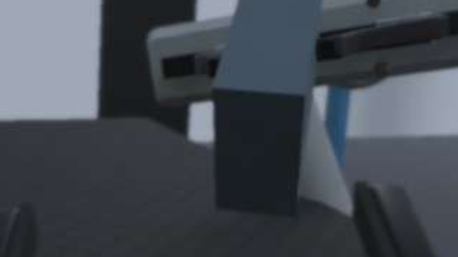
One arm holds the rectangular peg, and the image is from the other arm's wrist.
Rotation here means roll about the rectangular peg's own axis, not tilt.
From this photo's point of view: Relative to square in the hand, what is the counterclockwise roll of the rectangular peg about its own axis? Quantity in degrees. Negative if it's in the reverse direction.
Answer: -16

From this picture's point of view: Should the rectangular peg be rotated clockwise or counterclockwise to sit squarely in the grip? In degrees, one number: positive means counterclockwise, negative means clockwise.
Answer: 16
